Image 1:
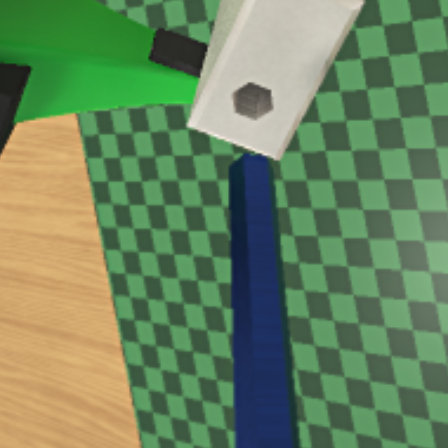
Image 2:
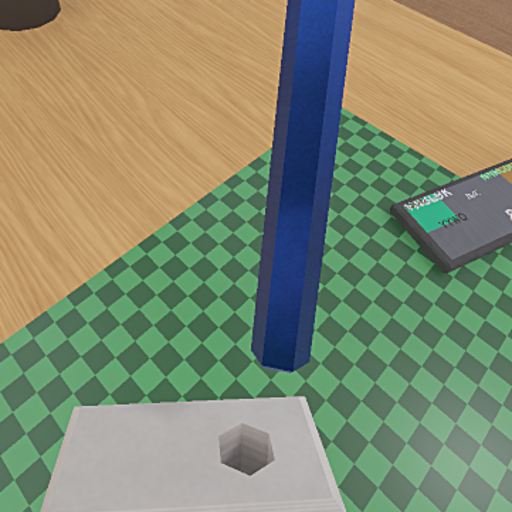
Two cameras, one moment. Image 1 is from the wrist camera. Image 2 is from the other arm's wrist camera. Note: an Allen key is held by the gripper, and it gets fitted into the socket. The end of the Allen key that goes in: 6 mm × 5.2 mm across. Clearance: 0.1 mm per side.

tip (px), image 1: (251, 166)
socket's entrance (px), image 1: (252, 101)
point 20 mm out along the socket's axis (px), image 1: (240, 197)
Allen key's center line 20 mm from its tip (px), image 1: (259, 308)
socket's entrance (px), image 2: (245, 447)
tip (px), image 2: (279, 359)
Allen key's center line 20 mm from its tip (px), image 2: (301, 164)
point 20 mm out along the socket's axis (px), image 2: (251, 276)
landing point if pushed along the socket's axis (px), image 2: (274, 430)
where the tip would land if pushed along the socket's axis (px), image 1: (255, 125)
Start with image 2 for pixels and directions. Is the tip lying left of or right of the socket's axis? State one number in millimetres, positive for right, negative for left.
3.0
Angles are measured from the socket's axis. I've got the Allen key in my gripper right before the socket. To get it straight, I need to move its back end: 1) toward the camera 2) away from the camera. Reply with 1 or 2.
1
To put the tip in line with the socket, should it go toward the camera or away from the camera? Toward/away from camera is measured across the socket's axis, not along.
toward
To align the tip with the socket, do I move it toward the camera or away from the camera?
toward
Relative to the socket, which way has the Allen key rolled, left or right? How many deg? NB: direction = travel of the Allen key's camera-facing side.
12° right
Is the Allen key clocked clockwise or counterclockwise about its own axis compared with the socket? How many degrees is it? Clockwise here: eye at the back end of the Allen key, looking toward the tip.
12° counterclockwise
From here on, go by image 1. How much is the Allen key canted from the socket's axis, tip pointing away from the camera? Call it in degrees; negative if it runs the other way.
-8
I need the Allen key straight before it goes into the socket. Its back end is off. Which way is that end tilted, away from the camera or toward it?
Away from the camera.
